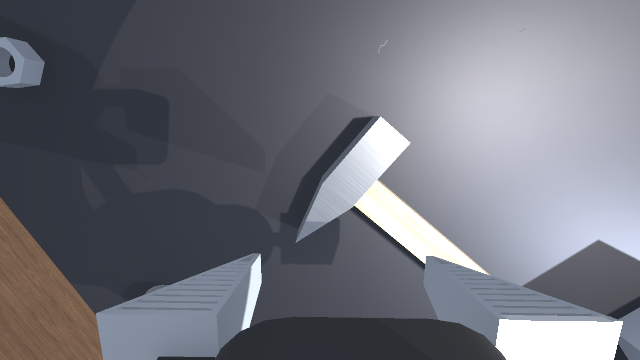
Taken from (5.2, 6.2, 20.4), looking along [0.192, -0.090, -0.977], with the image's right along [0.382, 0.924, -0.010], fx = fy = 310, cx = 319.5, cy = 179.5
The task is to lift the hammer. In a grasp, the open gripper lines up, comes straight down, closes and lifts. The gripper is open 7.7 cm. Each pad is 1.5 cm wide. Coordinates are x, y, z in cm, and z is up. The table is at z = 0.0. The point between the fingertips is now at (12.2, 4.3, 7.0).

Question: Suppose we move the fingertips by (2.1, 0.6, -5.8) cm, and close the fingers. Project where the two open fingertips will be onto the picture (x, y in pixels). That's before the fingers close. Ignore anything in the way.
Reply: (300, 249) and (416, 251)

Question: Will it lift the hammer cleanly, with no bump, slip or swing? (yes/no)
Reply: no
